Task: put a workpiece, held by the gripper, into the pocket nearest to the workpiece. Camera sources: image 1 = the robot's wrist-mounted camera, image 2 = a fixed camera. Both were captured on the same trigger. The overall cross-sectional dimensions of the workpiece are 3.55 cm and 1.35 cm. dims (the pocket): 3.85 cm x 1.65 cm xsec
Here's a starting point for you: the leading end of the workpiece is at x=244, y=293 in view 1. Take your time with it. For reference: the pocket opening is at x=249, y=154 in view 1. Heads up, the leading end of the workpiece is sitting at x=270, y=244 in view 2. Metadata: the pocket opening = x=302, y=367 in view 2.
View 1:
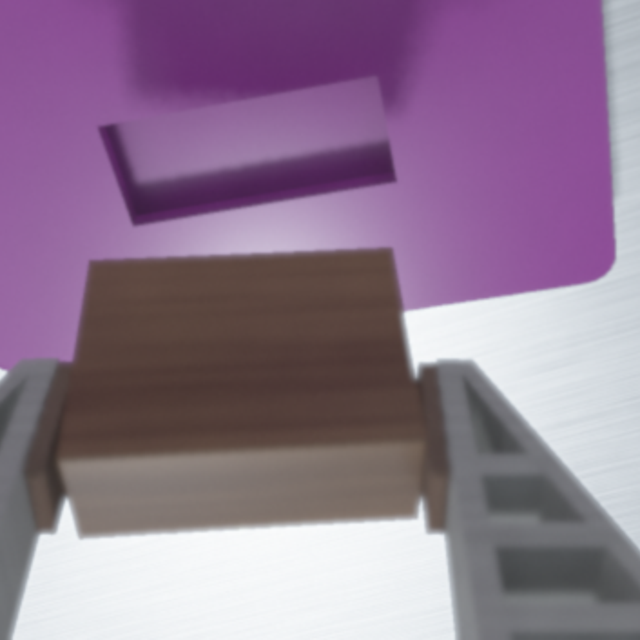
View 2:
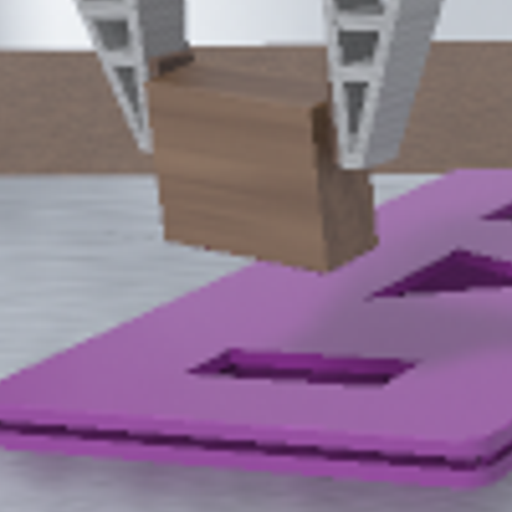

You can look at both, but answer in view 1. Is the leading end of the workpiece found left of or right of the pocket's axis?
right
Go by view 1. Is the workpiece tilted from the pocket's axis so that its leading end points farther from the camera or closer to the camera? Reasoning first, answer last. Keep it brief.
If it were straight, the workpiece would be seen about 37° from end-on
It's seen about 44° from end-on
Its rear end leans 44 - 37 = 7° farther from the camera, so its leading end points closer to the camera
Final answer: closer
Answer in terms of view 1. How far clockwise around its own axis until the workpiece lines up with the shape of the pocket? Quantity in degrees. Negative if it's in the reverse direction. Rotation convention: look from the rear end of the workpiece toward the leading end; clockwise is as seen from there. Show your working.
Across its leading end, its midline runs from x=97, y=300 to x=389, y=286
Matched to the pocket, that would run from x=104, y=320 to x=388, y=266
So it's rolled about 11° clockwise
Final answer: -11
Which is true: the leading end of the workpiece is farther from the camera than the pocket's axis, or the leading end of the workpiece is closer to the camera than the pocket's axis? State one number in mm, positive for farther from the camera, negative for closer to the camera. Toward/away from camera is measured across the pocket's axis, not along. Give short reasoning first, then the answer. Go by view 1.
View 1: leading end at x=244, y=293, pocket at x=249, y=154
View 2: leading end at x=270, y=244, pocket at x=302, y=367
Let g be the gap along the axis, d the offset away from view 1's camera, and s the offset to the right in view 1
s ≈ 1.6 mm
In view 1 it looks 16.7 mm out along the axis: 0.49 g + 0.87 d - 0.01 s = 16.7
In view 2 it looks 21.0 mm out along the axis: 0.96 g - 0.17 d - 0.2 s = 21.0
Solving: g = 23.3 mm, d = 6.1 mm
Final answer: 6.1
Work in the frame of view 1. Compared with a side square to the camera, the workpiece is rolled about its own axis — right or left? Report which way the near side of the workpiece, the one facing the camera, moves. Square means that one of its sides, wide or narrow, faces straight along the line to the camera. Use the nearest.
left
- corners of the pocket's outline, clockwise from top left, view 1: x=97, y=126, x=377, y=75, x=397, y=182, x=132, y=226
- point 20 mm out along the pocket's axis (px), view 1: x=238, y=235
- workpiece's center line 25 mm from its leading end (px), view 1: x=246, y=464
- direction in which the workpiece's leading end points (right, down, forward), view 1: [-0.07, -0.63, 0.77]
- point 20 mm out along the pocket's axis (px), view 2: x=293, y=254
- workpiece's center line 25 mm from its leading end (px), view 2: x=254, y=103
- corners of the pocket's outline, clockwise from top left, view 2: x=181, y=373, x=230, y=348, x=424, y=361, x=380, y=387
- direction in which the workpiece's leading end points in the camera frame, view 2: [0.06, 0.92, 0.38]
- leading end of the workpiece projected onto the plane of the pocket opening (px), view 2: x=281, y=377
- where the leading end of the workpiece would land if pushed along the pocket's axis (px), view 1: x=256, y=193
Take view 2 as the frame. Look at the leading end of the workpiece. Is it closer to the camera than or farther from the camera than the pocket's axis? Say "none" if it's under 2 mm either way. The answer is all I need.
closer
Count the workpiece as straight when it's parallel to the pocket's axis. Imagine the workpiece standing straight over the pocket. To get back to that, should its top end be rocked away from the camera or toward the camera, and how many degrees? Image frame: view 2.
Away from the camera, 8 degrees.
